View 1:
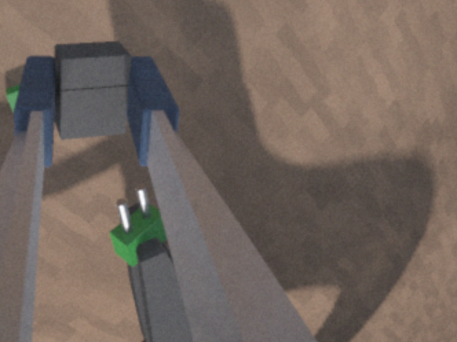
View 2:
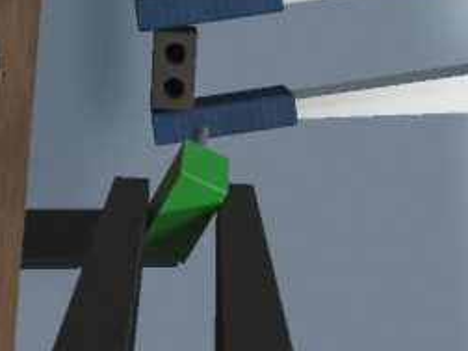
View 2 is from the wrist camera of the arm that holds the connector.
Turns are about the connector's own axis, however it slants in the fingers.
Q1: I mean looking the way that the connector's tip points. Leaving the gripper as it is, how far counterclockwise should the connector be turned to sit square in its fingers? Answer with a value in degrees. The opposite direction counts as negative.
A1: 23

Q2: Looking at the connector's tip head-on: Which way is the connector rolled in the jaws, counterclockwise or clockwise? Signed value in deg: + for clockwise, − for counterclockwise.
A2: -23

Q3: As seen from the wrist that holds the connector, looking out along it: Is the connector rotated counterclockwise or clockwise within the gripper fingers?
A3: clockwise

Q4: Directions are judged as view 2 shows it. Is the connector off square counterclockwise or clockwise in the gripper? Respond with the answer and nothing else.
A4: clockwise
